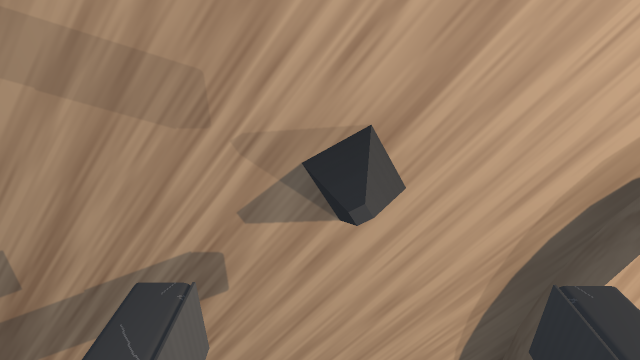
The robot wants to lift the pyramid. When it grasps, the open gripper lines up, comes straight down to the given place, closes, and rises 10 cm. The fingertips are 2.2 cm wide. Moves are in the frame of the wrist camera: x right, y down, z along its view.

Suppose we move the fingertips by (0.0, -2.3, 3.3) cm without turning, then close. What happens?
The fingers miss it, and close on air.

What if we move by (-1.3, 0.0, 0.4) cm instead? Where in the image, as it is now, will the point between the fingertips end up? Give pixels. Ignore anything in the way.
(315, 311)

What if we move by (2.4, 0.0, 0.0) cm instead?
(471, 318)
